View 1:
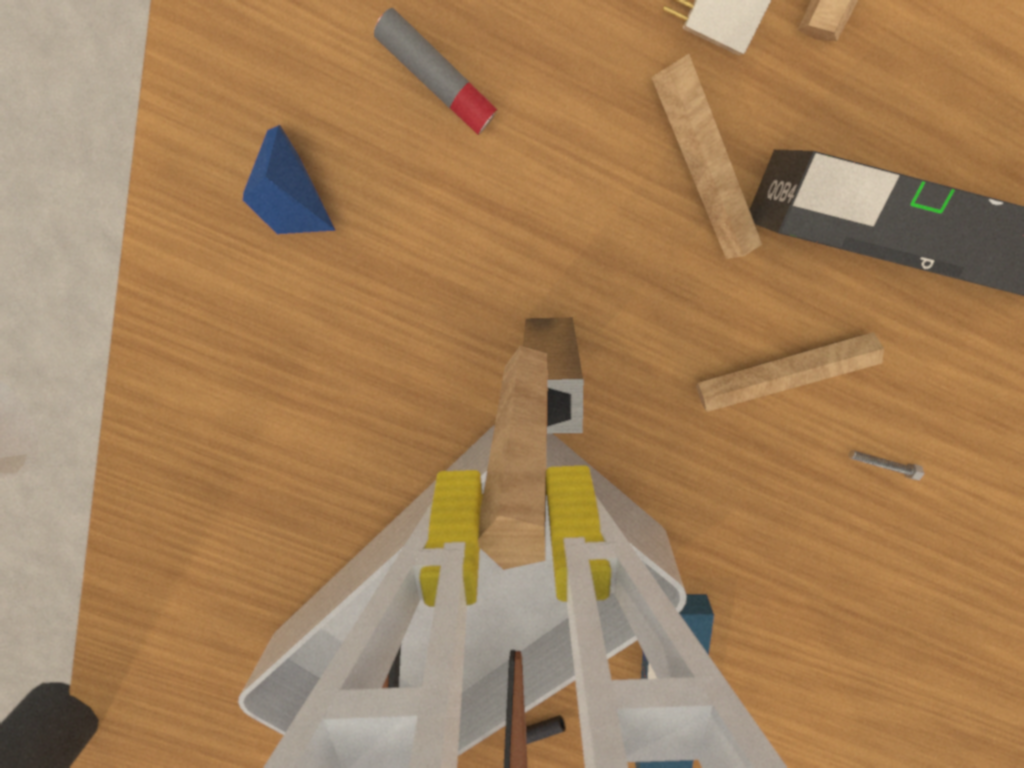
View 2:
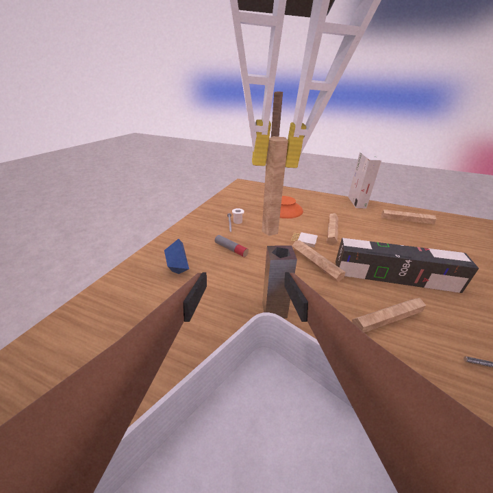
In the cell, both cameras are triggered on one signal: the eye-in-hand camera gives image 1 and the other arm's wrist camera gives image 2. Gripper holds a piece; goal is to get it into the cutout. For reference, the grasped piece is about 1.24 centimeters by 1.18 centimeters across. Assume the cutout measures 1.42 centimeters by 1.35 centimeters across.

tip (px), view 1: (528, 366)
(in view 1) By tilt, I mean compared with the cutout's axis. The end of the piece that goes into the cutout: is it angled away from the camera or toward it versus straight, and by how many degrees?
Toward the camera, 4°
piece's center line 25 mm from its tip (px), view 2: (272, 201)
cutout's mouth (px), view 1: (551, 407)
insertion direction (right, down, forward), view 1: [0.05, -0.42, 0.91]
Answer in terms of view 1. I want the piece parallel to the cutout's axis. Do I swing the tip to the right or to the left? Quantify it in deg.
1° left
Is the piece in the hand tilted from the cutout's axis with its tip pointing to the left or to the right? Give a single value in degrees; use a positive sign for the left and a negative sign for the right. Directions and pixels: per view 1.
-1
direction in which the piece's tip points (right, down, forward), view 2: [-0.01, 0.79, 0.62]
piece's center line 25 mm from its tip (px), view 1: (524, 413)
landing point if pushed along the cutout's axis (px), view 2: (269, 240)
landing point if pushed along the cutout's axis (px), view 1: (528, 355)
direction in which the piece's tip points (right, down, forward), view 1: [0.06, -0.47, 0.88]
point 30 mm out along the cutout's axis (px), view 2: (286, 215)
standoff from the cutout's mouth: 8 mm
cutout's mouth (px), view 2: (281, 252)
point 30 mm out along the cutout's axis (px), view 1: (553, 461)
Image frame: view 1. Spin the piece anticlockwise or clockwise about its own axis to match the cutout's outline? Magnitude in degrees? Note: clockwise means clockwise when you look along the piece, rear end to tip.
0°
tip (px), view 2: (270, 231)
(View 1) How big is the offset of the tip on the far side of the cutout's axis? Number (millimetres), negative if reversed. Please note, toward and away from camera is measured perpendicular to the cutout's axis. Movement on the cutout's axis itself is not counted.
-17
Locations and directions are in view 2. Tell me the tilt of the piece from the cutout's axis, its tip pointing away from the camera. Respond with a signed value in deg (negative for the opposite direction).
4
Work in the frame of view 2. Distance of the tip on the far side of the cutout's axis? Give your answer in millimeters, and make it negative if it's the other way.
15
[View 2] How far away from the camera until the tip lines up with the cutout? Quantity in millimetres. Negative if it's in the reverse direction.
-15
